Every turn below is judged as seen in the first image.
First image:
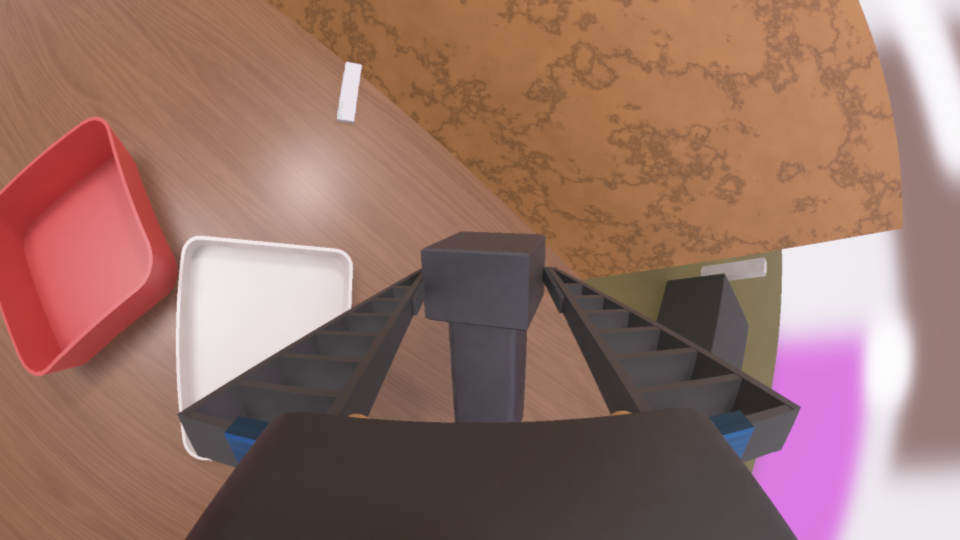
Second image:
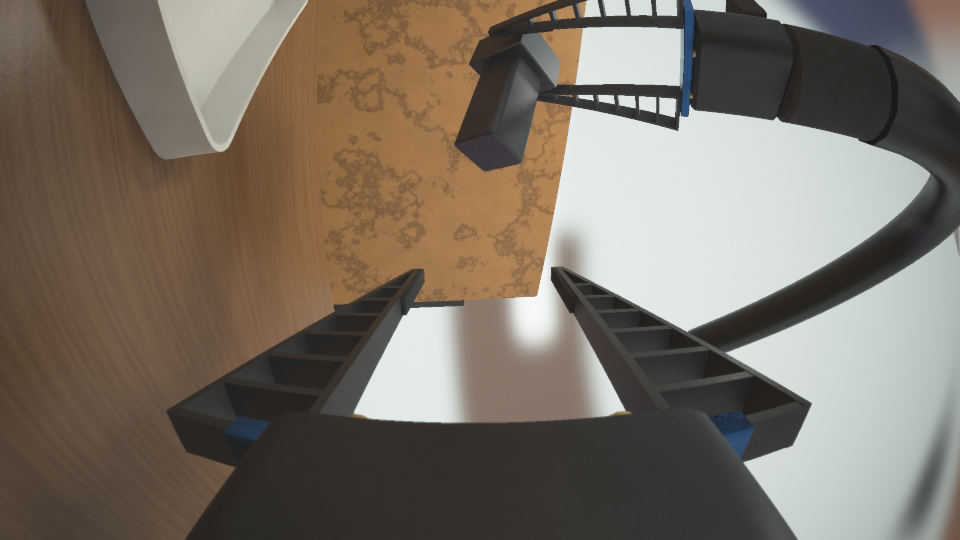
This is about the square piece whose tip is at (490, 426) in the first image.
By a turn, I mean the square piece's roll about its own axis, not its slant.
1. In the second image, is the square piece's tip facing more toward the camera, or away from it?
Toward

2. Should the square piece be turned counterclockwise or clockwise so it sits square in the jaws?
Counterclockwise
